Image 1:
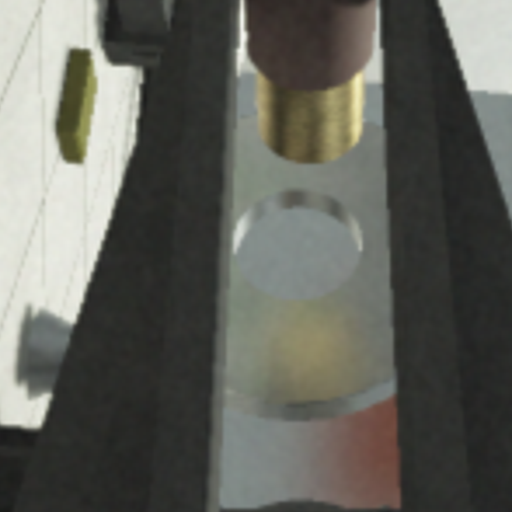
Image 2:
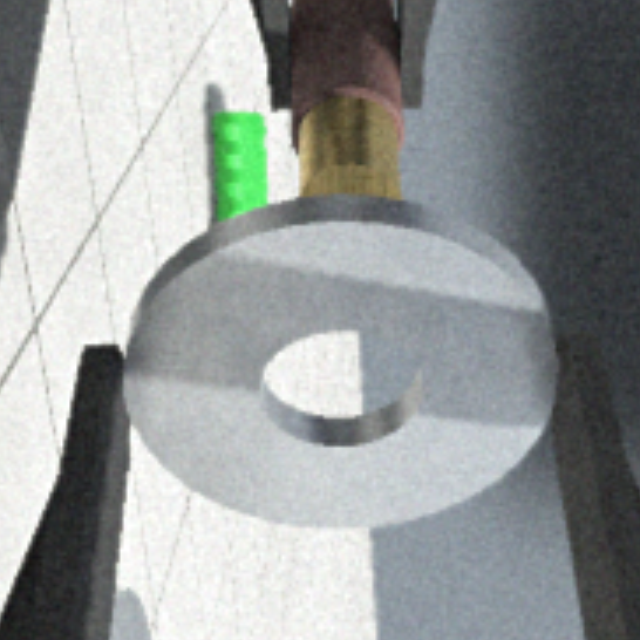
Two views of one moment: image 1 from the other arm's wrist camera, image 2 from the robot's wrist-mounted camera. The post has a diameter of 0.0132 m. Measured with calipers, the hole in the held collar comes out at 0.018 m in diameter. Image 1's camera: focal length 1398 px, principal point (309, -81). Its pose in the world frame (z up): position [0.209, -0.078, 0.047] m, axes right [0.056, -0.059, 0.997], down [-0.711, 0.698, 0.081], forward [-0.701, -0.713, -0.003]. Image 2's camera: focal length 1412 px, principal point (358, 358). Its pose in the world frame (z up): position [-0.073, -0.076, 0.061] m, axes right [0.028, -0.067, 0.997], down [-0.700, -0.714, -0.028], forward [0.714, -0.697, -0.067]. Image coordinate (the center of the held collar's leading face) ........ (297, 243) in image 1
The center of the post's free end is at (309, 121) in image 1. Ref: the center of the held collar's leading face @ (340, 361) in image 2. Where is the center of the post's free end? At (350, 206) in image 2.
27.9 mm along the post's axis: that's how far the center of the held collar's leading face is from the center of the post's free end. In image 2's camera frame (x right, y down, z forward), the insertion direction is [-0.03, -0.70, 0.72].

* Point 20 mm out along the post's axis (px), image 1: (309, 211)
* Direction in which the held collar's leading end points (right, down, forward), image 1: [0.00, -0.71, -0.70]
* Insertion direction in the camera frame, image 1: [0.00, -0.71, -0.70]
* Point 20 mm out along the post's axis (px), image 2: (354, 313)
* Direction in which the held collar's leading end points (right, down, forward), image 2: [-0.03, -0.70, 0.72]
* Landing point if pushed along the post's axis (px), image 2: (336, 207)
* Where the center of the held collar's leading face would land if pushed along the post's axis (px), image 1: (296, 120)

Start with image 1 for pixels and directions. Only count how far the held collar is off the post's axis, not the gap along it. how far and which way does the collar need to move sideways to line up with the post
1.7 mm right

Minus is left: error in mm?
-1.7 mm
